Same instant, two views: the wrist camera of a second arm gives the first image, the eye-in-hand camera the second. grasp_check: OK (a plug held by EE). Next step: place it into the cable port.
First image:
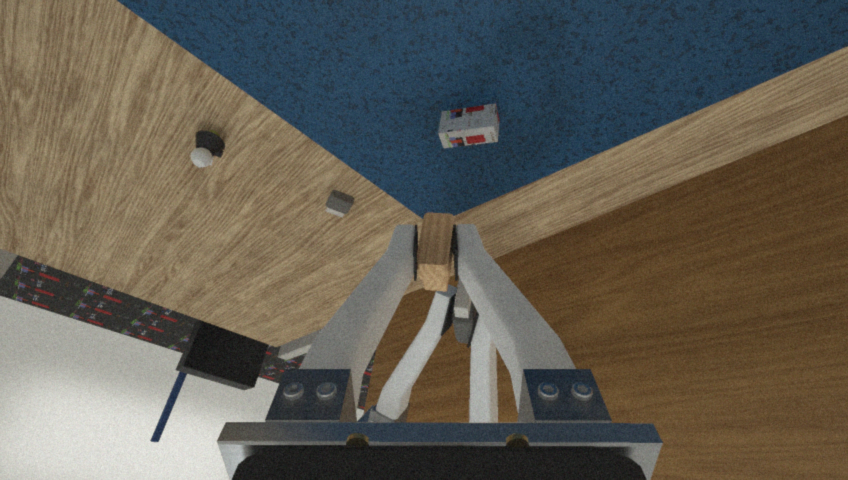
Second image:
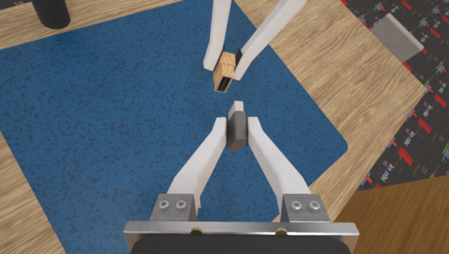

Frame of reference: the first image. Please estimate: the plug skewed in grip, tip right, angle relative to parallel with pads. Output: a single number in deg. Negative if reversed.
-2

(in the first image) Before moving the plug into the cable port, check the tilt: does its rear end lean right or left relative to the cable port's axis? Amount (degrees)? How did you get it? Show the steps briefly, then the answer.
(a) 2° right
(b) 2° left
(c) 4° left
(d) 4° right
Tip at [463, 289]
30 mm back along its center line: [466, 317]
If it were straight, that would be at [464, 317]
The difference has a component of 1.9 px right
At about 1.82 px/mm, that's 1.9 / 1.82 = 1.0 mm
Its rear end leans asin(1.0 / 30) = 2° that way, so its tip points left
Answer: a

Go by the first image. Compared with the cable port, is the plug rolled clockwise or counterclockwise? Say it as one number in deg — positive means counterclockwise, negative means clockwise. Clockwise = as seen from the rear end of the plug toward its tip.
3

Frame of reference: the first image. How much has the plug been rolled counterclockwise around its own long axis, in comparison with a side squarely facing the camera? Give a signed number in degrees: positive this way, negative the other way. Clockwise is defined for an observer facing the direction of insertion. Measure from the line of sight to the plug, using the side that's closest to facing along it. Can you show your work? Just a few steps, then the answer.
Across its tip, its midline runs from [456, 288] to [470, 290]
Square to the camera, that would run from [456, 290] to [470, 288]
So it's rolled about 13° counterclockwise
Answer: 13

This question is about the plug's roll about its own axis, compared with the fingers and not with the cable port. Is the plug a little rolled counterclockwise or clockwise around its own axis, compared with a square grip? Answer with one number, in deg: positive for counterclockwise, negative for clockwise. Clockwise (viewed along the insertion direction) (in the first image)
-17
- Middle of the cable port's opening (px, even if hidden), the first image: [439, 268]
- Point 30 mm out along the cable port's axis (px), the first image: [442, 300]
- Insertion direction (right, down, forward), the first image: [-0.09, -0.59, -0.80]
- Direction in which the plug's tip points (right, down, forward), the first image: [-0.12, -0.60, -0.79]
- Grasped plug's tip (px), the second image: [235, 107]
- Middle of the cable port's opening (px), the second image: [223, 84]
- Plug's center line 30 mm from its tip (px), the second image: [236, 140]
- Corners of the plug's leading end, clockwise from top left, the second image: [234, 100], [243, 101], [235, 113], [228, 112]
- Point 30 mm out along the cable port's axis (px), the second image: [223, 114]
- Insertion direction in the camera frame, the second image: [0.01, -0.89, 0.45]
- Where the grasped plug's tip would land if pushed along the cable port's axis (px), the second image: [235, 87]
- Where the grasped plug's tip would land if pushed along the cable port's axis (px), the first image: [462, 267]
